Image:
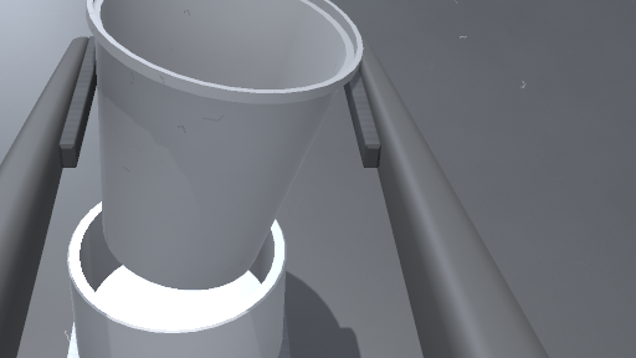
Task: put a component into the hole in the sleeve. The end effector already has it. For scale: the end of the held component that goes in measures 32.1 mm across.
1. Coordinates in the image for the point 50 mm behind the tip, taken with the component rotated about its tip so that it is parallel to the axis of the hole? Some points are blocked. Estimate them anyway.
(175, 14)

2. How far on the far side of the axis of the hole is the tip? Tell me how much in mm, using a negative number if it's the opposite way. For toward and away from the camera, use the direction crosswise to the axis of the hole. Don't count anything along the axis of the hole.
-2.4

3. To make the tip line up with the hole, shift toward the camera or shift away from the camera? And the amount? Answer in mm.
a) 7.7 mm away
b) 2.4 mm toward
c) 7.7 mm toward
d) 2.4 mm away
d

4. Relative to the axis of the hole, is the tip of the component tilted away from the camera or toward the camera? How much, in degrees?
0°

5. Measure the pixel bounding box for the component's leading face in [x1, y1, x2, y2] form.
[103, 181, 258, 290]

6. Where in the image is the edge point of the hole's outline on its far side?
(175, 183)

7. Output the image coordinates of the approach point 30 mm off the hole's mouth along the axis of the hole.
(173, 127)

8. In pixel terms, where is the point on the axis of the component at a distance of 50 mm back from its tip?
(226, 16)

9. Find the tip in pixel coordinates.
(181, 231)

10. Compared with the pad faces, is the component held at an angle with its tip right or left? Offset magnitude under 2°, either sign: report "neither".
Left

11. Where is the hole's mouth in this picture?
(177, 245)

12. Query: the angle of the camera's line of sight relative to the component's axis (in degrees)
49°

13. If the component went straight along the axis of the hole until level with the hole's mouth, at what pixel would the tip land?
(182, 252)

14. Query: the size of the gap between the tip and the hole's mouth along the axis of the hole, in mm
5.9 mm

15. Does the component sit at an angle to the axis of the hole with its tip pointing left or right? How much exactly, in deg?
Left, 10°
